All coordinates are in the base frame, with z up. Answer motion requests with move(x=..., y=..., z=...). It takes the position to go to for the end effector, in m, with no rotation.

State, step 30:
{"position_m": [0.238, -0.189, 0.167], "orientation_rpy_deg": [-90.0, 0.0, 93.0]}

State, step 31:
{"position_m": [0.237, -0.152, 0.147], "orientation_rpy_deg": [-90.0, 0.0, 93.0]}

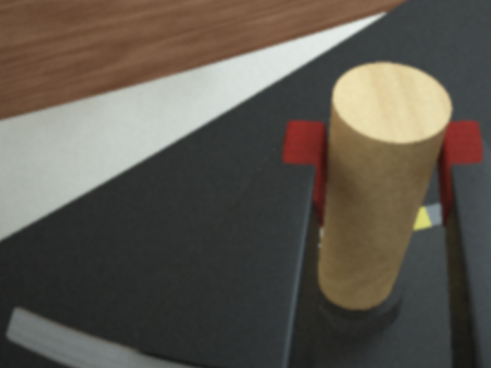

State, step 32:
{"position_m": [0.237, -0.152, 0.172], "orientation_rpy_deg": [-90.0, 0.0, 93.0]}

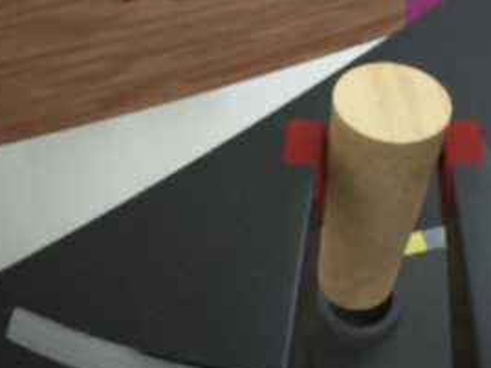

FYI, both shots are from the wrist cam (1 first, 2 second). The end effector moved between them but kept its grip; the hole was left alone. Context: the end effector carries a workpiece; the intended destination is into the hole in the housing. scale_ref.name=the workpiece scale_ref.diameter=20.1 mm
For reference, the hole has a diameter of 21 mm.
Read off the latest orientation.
[-90.0, 0.0, 93.0]
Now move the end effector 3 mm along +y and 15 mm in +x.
move(x=0.252, y=-0.149, z=0.172)
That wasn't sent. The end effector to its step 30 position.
move(x=0.238, y=-0.189, z=0.167)
